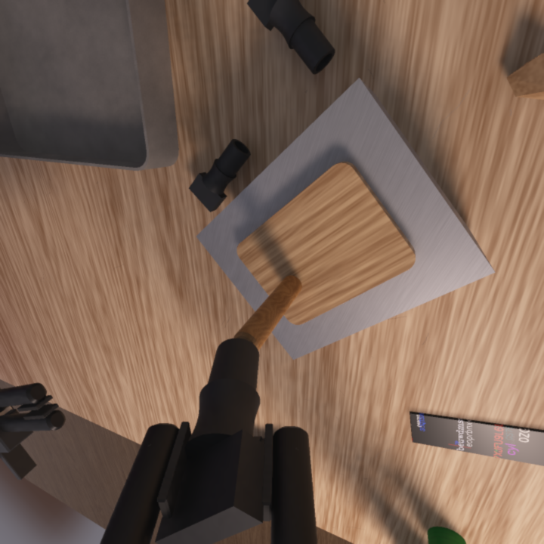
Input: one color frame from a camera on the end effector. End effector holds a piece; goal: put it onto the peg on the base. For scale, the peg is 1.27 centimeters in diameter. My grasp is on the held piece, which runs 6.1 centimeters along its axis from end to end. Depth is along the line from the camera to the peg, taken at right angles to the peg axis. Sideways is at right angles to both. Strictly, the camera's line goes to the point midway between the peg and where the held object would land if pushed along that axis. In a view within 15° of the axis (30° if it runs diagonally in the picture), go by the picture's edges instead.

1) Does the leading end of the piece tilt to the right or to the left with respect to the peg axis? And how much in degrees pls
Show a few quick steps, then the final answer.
Leading end at (237, 354)
50 mm back along its center line: (215, 483)
If it were straight, that would be at (152, 463)
The difference has a component of 61.6 px to the right
At about 3.6 px/mm, that's 61.6 / 3.6 = 17.1 mm
Its rear end leans asin(17.1 / 50) = 20° that way, so its leading end points to the left
=> left, 20°

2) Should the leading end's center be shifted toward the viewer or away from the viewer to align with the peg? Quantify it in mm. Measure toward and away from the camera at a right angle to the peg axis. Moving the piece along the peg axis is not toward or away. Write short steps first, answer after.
Leading end at (237, 354), peg at (244, 345)
Gap along the axis ≈ 6.2 mm
Pushed straight on, it lands at (244, 345)
Its miss has a component of 0.0 px toward the viewer
Scale that way ≈ 1.58 px/mm
Offset = 0.0 / 1.58 = 0.0 mm
=> 0.0 mm

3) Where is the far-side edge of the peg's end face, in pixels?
(239, 351)

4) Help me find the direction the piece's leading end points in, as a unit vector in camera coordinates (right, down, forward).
[0.02, -0.46, 0.89]

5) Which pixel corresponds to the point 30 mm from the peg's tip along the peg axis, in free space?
(205, 395)

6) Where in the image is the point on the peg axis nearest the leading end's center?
(237, 354)
